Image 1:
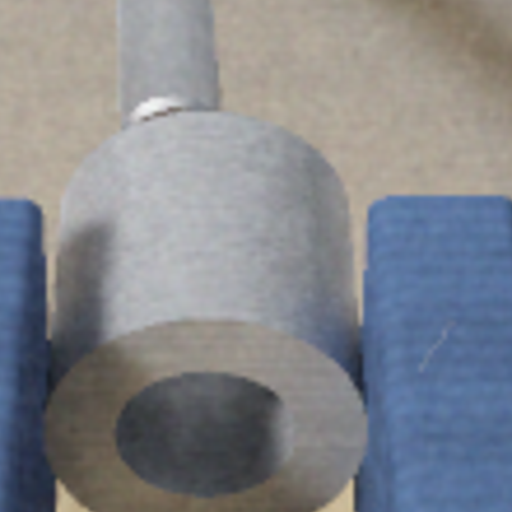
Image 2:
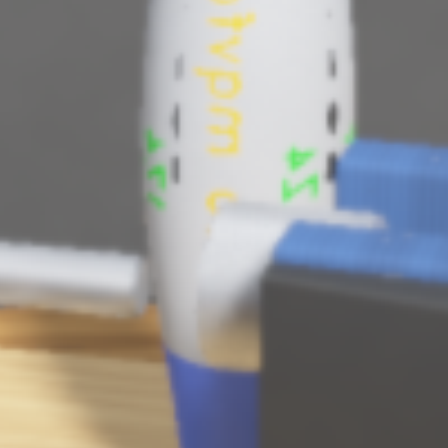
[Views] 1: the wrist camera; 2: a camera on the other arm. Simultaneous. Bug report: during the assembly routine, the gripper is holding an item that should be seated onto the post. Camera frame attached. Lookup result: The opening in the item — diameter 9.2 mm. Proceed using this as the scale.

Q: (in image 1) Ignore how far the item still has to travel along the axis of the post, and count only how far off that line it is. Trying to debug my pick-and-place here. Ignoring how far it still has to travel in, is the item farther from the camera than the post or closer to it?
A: Closer
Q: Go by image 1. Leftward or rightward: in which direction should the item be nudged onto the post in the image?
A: Leftward
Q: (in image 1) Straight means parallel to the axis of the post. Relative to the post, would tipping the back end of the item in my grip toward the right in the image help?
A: Yes
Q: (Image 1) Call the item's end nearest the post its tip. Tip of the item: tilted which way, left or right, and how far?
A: 3° to the right
